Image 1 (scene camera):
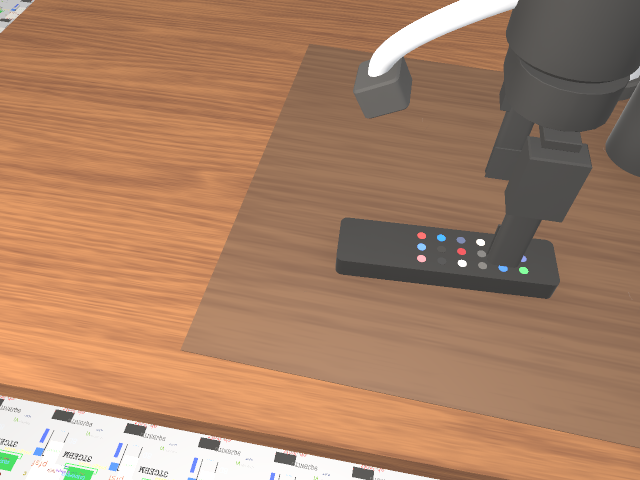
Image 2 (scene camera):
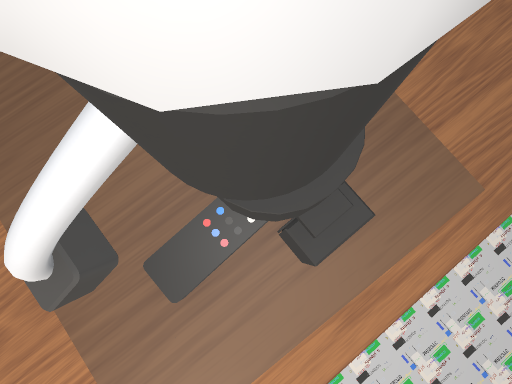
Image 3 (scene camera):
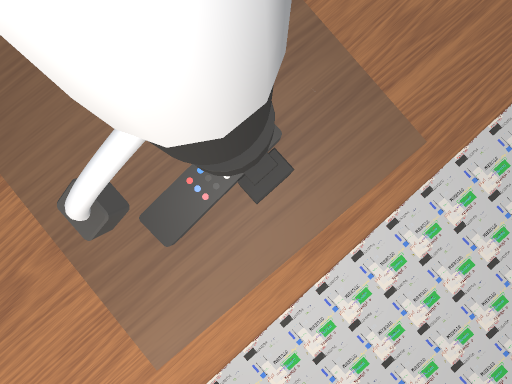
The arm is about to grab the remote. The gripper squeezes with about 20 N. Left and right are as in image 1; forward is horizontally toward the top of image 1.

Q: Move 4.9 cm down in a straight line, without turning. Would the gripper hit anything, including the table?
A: No.
